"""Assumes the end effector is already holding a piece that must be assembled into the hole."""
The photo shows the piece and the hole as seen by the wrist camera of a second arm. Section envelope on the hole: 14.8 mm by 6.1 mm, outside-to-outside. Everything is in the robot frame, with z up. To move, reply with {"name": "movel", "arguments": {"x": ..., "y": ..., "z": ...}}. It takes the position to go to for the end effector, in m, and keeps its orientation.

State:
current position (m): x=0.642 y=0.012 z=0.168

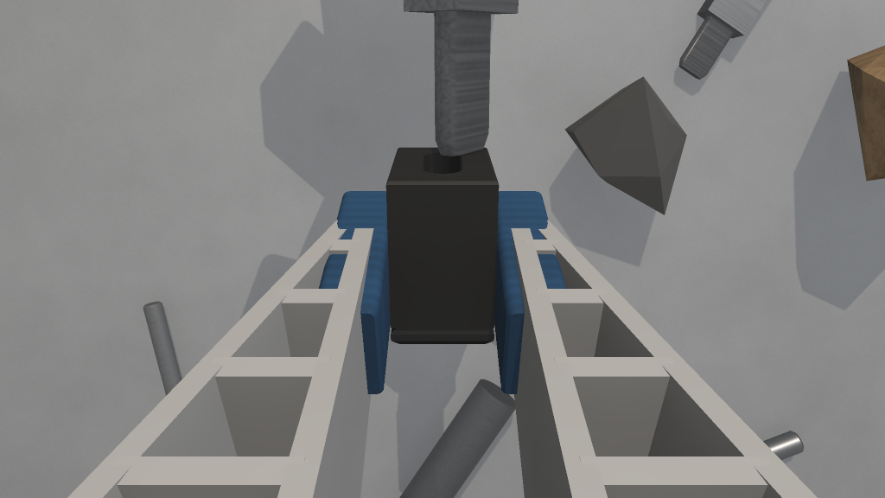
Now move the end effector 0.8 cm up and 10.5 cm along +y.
{"name": "movel", "arguments": {"x": 0.642, "y": 0.117, "z": 0.176}}
